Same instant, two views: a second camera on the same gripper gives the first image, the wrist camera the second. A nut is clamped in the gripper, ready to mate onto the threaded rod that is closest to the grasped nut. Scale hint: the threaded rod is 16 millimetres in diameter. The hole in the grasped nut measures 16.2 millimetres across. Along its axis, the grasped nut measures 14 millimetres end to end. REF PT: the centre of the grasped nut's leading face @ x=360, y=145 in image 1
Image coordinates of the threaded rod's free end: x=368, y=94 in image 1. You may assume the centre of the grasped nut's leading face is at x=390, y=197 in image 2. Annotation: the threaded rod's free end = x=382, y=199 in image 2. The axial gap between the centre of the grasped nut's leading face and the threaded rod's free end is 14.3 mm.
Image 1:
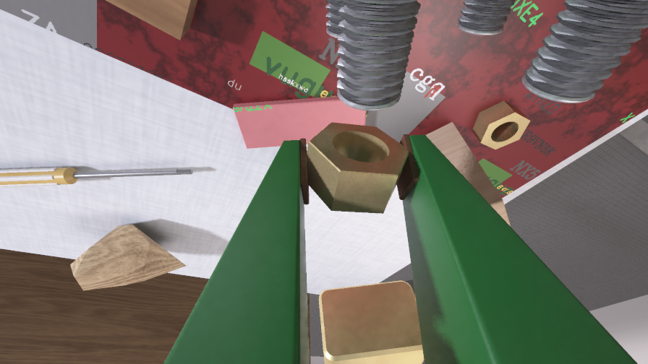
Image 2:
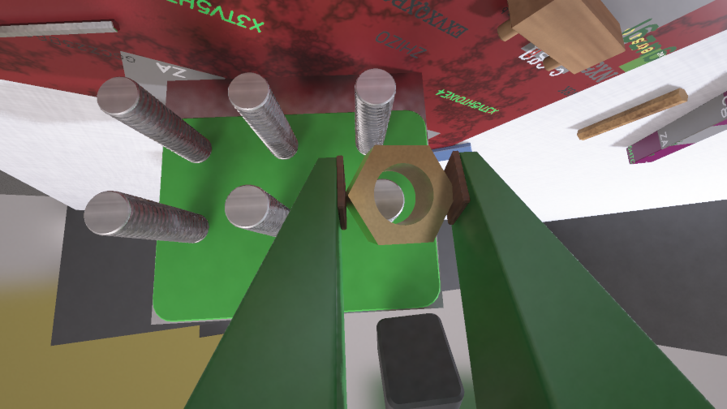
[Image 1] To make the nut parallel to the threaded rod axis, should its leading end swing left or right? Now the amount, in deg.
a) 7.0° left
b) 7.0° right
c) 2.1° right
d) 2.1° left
a
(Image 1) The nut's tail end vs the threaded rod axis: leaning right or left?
Left
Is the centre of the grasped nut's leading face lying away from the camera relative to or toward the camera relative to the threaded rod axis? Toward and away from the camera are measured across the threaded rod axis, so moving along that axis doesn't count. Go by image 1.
Toward
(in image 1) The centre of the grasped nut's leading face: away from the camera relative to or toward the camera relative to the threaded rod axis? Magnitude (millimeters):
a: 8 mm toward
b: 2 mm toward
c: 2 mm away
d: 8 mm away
b
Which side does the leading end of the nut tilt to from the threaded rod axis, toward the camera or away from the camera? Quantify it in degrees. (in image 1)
Away, 9.5°
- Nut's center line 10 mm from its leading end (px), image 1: x=353, y=173
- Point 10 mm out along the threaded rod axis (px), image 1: x=364, y=128
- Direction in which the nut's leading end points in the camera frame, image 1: [0.14, -0.77, -0.62]
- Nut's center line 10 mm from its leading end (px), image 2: x=400, y=195
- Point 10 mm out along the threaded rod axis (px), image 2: x=385, y=193
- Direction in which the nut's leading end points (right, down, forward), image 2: [-0.18, 0.05, 0.98]
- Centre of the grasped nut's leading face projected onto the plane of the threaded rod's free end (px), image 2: x=385, y=205
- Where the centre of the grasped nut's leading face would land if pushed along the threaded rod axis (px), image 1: x=366, y=99
